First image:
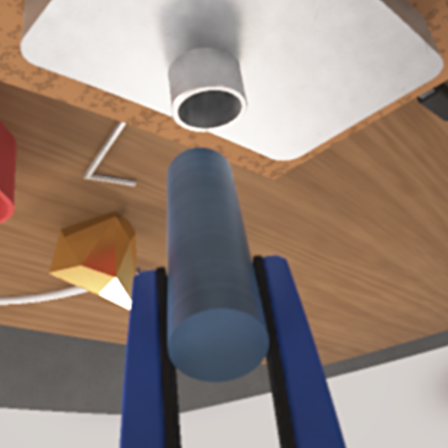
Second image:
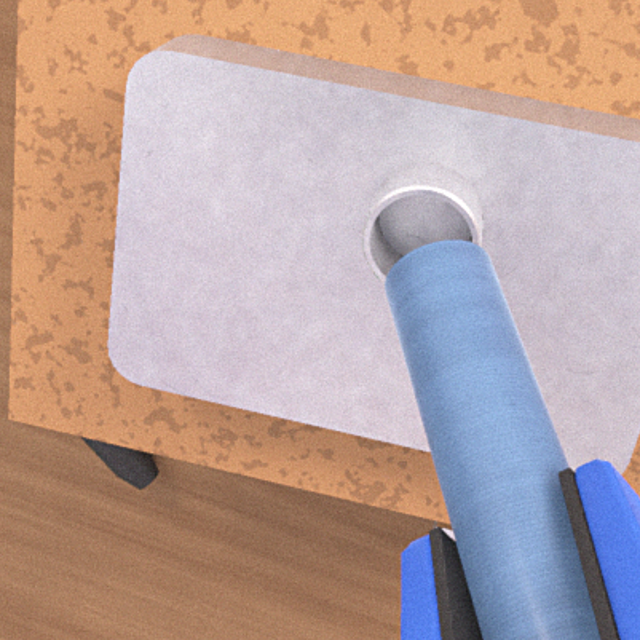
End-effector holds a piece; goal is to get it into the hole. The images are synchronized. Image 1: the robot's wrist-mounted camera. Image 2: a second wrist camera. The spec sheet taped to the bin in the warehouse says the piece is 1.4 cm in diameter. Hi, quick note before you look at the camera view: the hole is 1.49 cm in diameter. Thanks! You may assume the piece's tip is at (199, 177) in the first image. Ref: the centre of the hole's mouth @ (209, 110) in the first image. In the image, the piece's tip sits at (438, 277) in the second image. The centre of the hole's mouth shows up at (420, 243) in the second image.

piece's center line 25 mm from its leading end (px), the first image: (206, 240)
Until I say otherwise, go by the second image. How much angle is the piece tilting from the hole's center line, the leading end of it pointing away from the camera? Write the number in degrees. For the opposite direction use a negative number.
-25
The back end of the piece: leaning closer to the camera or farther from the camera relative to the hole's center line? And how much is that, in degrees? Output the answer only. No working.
25 deg farther
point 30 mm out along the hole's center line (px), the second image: (400, 336)
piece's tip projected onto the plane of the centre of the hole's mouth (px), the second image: (445, 229)
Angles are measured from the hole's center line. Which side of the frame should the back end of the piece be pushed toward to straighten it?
Left
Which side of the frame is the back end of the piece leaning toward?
Right
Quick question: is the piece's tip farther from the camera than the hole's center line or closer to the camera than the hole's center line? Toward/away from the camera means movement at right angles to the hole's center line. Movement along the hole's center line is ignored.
closer
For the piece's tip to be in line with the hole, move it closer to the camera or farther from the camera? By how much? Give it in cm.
0.28 cm farther
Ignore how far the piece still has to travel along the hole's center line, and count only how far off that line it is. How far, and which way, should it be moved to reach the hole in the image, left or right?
3.2 mm left
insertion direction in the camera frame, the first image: [-0.10, -0.94, 0.33]
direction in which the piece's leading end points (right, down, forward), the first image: [-0.04, -0.61, 0.79]
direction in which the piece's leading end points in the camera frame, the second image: [-0.17, -0.76, 0.63]
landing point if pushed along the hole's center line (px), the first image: (191, 112)
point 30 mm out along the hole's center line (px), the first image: (227, 228)
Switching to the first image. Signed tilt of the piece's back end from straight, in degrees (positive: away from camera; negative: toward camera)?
-33°
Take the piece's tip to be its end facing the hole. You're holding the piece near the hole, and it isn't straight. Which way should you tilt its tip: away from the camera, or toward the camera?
toward
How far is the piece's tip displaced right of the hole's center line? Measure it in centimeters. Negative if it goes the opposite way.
-0.42
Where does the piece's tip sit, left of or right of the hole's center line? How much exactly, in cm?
0.42 cm left
